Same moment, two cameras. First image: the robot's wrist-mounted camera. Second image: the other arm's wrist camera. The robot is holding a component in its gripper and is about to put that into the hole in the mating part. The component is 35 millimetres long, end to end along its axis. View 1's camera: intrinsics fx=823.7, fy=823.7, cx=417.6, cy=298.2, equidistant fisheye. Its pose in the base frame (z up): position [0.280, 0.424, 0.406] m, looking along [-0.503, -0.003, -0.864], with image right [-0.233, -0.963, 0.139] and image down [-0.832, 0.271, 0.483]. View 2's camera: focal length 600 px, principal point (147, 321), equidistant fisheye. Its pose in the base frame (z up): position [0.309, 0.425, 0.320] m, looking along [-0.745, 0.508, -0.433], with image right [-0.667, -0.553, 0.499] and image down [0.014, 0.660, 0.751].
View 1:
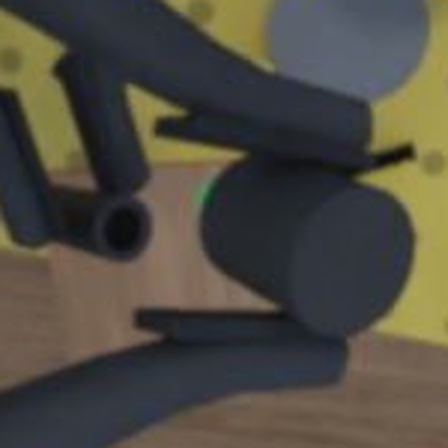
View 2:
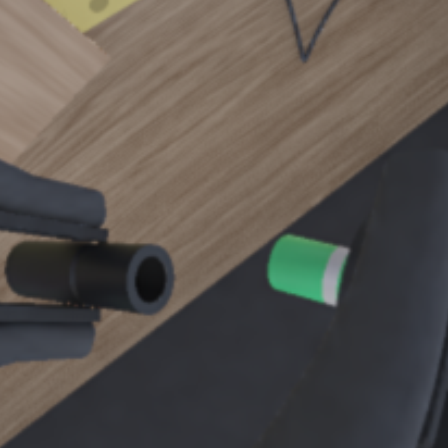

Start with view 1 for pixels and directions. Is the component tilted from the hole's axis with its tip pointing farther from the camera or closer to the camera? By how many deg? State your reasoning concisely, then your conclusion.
If it were straight, the component would be seen about 35° from end-on
It's seen about 31° from end-on
Its back end leans 35 - 31 = 4° closer to the camera, so its tip points farther from the camera
Answer: 4 degrees farther
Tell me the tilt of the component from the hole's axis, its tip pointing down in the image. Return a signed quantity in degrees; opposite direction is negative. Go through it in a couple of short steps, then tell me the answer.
Tip at (218, 199)
30 mm back along its center line: (331, 251)
If it were straight, that would be at (354, 220)
The difference has a component of 35.4 px down in the image
At about 8.02 px/mm, that's 35.4 / 8.02 = 4.4 mm
Its back end leans asin(4.4 / 30) = 8° that way, so its tip points up in the image
Answer: -8
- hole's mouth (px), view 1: (123, 229)
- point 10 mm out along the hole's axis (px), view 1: (151, 235)
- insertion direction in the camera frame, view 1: [-0.75, -0.18, 0.64]
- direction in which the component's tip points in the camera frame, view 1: [-0.66, -0.31, 0.69]
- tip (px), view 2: (281, 261)
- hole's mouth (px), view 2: (151, 279)
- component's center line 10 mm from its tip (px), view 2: (349, 279)
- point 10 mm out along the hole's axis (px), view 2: (198, 284)
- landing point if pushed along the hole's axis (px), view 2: (126, 252)
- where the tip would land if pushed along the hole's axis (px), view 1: (129, 185)
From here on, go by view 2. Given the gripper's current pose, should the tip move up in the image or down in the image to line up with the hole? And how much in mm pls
4.3 mm down
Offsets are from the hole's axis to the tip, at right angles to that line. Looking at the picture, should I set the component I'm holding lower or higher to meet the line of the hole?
lower
